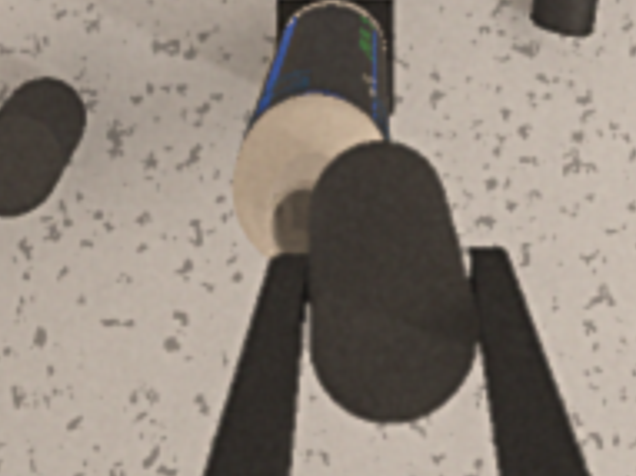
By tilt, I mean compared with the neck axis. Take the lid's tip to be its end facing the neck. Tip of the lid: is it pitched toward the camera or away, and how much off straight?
Toward, 4°

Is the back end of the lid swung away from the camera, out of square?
Yes

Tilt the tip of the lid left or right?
Right

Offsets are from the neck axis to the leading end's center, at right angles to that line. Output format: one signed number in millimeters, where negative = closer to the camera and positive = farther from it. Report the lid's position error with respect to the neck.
-5.5

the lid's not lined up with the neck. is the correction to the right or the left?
to the left
